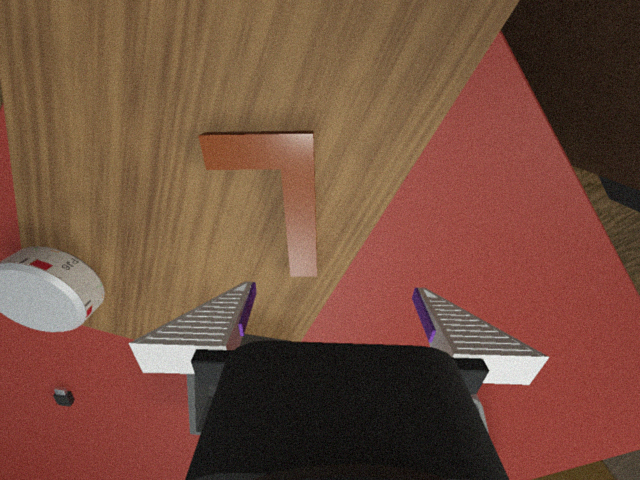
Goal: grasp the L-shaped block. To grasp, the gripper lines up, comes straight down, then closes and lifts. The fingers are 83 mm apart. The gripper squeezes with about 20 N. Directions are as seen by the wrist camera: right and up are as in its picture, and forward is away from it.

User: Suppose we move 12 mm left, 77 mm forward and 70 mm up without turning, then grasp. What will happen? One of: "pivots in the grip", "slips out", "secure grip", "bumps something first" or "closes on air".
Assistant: secure grip
